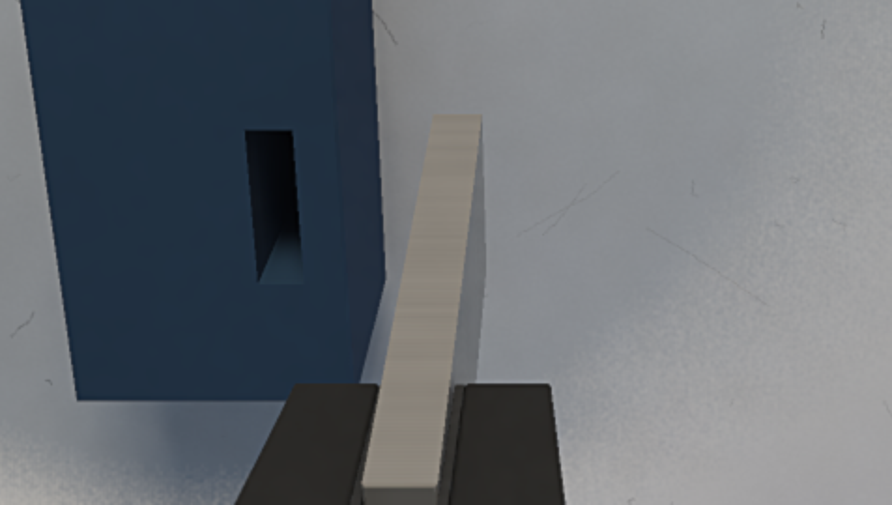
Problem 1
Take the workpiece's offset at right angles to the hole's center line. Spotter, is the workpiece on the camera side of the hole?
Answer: Yes
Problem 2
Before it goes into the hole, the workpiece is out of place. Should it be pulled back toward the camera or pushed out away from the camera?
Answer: Pushed out
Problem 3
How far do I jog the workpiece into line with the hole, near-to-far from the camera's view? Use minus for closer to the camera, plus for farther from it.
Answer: +13.4 mm
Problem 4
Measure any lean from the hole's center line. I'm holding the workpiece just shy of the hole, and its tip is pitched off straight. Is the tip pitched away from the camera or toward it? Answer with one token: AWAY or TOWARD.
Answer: TOWARD
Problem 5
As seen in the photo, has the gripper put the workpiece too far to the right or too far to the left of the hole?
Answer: It has put it too far to the right.
